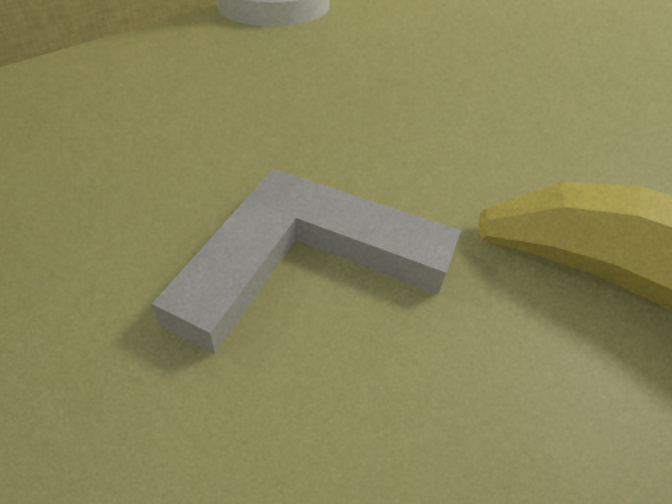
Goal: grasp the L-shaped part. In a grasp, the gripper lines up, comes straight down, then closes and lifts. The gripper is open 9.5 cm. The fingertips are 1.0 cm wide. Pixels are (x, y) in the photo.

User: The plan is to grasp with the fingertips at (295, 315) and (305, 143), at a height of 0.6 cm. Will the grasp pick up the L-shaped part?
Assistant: Yes.
